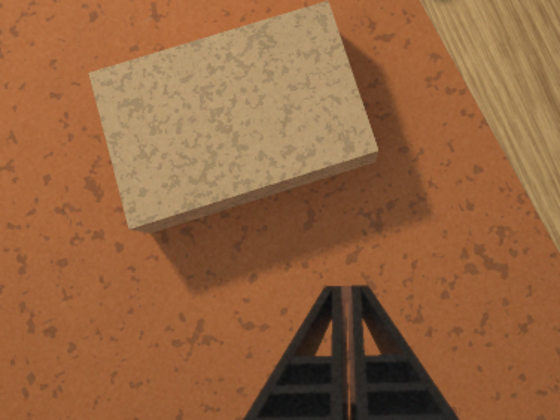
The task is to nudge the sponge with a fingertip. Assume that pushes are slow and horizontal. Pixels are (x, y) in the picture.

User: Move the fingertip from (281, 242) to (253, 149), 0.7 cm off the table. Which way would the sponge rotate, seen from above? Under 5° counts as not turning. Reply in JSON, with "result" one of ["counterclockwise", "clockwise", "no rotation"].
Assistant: {"result": "no rotation"}
